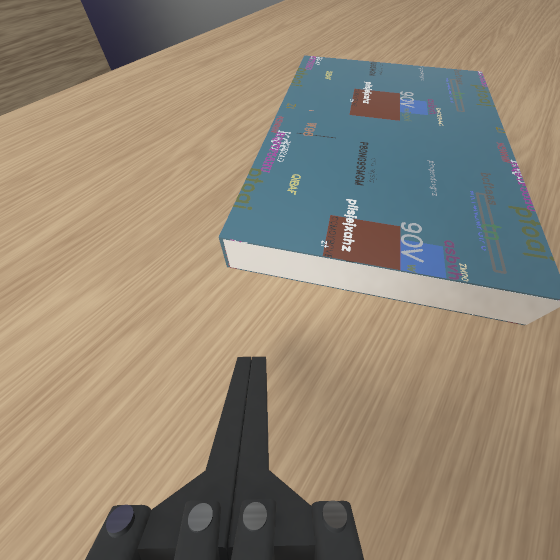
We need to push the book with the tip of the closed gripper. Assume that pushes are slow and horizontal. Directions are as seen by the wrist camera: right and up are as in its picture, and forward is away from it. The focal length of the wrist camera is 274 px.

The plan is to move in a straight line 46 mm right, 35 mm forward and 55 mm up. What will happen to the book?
It slides along with almost no turn.
